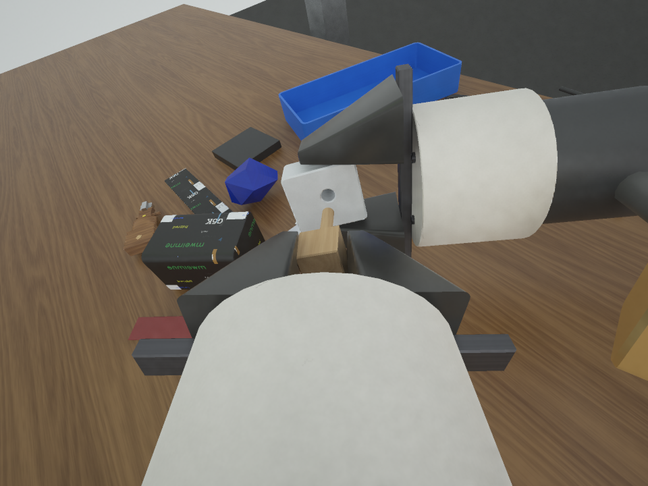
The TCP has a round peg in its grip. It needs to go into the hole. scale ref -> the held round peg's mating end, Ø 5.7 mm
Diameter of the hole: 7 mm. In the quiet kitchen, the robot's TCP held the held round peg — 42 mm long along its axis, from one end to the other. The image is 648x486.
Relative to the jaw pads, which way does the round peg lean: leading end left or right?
Right
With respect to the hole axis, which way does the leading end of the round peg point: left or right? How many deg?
Right, 5°
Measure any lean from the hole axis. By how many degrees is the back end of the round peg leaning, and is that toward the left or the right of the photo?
5°, toward the left.
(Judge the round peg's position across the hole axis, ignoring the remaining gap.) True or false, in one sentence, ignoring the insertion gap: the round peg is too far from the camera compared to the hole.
True, it is too far from the camera.
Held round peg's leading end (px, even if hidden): (328, 211)
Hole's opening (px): (328, 195)
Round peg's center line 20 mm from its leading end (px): (325, 236)
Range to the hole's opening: 16.2 cm
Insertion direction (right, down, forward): [-0.01, -0.61, 0.80]
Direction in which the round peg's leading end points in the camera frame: [0.07, -0.61, 0.79]
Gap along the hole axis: 10 mm
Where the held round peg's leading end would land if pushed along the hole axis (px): (327, 200)
